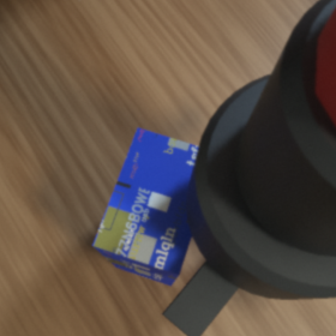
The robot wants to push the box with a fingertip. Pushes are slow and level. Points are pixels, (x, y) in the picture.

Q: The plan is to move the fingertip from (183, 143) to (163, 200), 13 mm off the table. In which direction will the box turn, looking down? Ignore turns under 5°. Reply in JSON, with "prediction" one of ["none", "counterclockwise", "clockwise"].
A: {"prediction": "none"}
